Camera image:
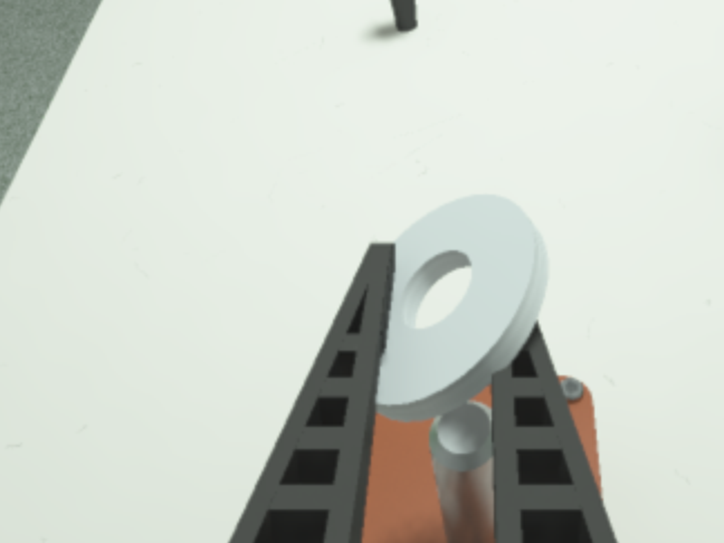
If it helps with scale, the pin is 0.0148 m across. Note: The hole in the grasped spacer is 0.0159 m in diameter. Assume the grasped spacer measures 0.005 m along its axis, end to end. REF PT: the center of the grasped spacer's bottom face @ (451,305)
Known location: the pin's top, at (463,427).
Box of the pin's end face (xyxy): [437, 402, 490, 453]
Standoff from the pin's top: 32.5 mm
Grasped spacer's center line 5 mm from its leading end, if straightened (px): (447,284)

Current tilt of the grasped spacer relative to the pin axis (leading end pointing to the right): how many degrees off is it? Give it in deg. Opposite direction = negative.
27

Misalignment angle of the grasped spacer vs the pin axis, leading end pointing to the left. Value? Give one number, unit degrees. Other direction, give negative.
-27

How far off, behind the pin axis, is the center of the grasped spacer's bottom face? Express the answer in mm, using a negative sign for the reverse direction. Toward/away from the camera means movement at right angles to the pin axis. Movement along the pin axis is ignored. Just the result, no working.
-0.2

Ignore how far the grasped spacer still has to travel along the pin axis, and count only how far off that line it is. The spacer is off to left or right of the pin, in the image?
Right
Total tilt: 27°
